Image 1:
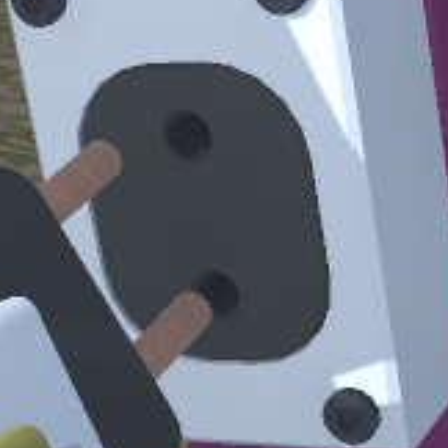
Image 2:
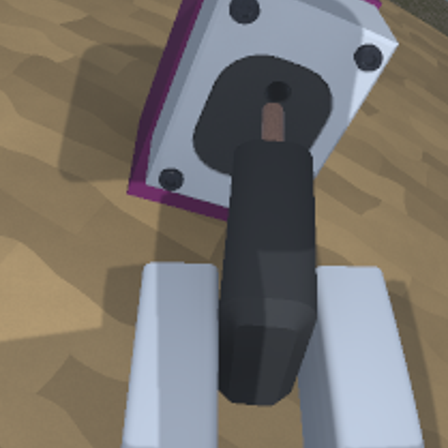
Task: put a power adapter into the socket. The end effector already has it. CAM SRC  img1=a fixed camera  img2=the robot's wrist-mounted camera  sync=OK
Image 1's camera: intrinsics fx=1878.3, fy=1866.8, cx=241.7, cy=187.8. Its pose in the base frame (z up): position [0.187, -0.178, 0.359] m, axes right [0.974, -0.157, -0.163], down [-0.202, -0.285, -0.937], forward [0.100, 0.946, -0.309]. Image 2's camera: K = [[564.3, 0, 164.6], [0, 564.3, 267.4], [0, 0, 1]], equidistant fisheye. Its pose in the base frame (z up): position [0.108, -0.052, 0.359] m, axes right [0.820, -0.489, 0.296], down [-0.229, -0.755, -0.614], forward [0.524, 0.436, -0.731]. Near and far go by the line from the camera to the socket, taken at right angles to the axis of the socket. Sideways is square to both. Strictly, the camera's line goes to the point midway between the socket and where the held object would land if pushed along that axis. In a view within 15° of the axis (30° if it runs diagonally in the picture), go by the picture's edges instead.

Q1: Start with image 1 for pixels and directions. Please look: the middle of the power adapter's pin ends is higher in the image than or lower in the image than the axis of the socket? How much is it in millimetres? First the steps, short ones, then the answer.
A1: Tip at (151, 232), socket at (202, 217)
Gap along the axis ≈ 11.0 mm
Pushed straight in, it lands at (198, 196)
Its miss has a component of 19.0 px up in the image
Scale that way ≈ 8.99 px/mm
Offset = 19.0 / 8.99 = 2.1 mm
Answer: 2.1 mm higher
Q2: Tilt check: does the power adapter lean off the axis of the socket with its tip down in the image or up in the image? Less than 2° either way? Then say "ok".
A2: up
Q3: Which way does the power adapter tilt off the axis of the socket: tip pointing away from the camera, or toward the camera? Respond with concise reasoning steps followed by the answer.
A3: If it were straight, the power adapter would be seen about 36° from end-on
It's seen about 42° from end-on
Its rear end leans 42 - 36 = 6° away from the camera, so its tip points toward the camera
Answer: toward
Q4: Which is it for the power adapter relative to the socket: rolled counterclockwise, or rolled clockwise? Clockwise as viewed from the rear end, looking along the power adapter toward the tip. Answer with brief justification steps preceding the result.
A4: Across its tip, its midline runs from (96, 139) to (205, 323)
Matched to the socket, that would run from (125, 134) to (176, 326)
So it's rolled about 20° counterclockwise
Answer: counterclockwise
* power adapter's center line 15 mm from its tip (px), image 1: (78, 302)
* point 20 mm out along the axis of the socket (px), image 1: (115, 287)
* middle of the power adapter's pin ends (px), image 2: (269, 143)
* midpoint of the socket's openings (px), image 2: (261, 124)
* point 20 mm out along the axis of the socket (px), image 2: (267, 177)
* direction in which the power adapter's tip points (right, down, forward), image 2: [0.14, -0.80, 0.58]
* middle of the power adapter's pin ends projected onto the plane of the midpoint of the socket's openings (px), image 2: (265, 116)
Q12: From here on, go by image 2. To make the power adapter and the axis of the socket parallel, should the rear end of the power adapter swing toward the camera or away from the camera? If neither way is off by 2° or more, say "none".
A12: toward
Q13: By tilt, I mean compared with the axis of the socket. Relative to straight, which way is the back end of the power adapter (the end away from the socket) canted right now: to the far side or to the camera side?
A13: Far side
